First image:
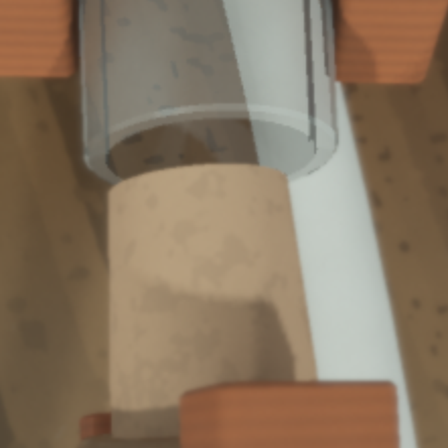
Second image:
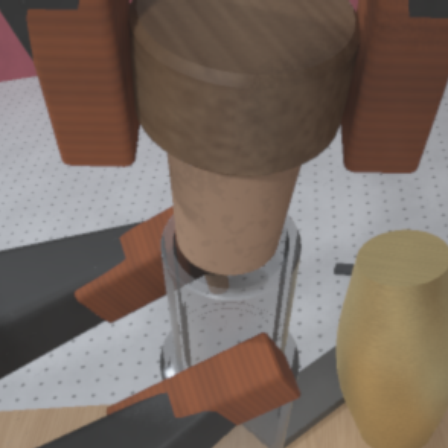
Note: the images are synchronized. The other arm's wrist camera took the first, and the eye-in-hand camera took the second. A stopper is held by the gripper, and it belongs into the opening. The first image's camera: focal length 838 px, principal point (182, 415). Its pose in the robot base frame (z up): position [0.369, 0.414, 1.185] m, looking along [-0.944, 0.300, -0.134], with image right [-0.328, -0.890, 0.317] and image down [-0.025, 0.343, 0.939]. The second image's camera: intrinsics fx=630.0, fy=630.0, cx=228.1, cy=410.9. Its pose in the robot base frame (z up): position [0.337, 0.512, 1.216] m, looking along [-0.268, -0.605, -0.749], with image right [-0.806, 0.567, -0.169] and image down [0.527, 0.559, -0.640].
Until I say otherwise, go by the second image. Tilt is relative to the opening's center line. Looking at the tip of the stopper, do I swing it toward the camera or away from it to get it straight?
Away
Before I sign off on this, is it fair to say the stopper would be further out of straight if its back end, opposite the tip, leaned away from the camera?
Yes
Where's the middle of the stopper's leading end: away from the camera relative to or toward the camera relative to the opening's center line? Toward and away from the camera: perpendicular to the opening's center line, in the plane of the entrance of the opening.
Toward
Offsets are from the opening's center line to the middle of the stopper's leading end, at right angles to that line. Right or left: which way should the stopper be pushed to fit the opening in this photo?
It should be pushed to the right.
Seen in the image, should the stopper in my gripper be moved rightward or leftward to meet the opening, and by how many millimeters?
Rightward, 0.6 mm
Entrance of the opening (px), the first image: (210, 159)
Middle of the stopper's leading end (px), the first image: (197, 188)
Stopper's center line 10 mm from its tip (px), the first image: (206, 291)
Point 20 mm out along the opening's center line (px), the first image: (219, 360)
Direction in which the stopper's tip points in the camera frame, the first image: [-0.08, -1.00, -0.03]
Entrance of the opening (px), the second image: (231, 241)
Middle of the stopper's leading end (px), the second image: (227, 236)
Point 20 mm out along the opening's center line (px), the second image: (232, 149)
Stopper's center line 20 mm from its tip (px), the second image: (236, 133)
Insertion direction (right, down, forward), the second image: [-0.01, 0.45, 0.89]
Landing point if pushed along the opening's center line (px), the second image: (227, 249)
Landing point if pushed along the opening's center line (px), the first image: (196, 156)
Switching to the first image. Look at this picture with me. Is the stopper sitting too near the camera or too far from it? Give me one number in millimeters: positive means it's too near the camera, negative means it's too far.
+1.1 mm
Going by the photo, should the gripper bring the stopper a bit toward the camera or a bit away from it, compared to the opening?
A bit away from the camera, 1.1 mm.
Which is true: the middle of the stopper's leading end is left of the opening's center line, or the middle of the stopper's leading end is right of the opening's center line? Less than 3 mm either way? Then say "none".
none
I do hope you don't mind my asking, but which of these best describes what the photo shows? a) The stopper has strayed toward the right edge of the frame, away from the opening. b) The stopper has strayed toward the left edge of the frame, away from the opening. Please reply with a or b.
b
